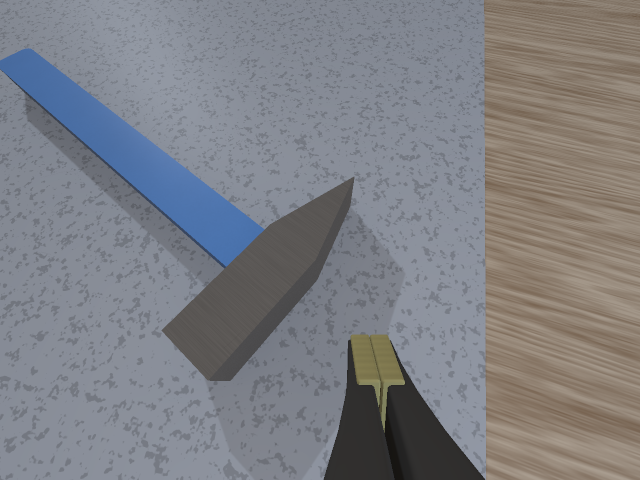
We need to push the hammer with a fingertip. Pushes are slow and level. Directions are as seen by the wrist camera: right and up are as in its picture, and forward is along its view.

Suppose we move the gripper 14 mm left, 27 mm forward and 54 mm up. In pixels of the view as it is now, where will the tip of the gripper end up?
[325, 211]

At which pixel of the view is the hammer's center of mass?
[244, 258]

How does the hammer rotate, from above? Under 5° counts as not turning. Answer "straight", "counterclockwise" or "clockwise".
counterclockwise

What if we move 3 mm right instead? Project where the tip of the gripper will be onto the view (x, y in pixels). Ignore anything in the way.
[375, 359]

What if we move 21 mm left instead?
[308, 359]
